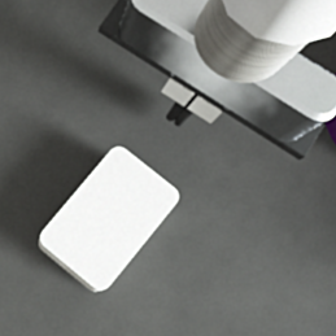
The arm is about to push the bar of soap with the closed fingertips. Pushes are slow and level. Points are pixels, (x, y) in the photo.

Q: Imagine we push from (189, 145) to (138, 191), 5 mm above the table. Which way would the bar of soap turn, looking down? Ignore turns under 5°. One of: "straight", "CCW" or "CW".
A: straight
